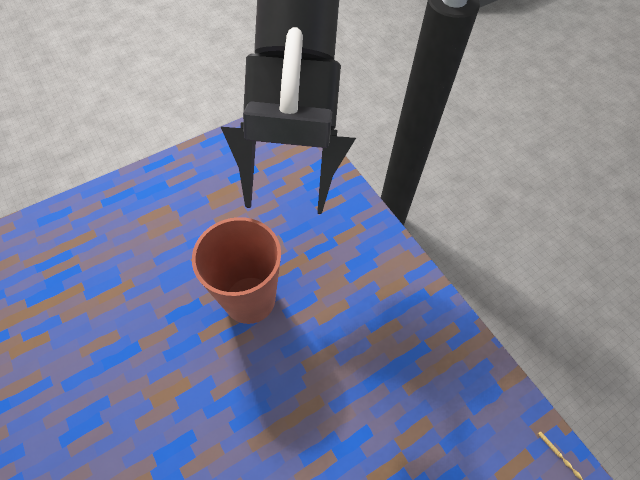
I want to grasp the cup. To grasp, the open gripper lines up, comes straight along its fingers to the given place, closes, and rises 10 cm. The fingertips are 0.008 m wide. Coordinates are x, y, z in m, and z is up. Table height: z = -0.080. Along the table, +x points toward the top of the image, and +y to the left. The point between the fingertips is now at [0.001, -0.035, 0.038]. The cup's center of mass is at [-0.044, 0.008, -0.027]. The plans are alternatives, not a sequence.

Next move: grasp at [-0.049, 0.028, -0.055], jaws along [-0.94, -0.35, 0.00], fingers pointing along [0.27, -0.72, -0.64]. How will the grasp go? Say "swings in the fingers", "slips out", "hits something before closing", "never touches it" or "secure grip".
slips out

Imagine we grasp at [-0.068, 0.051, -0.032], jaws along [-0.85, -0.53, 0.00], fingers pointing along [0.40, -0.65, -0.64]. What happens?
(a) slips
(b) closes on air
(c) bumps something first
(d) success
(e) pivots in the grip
b
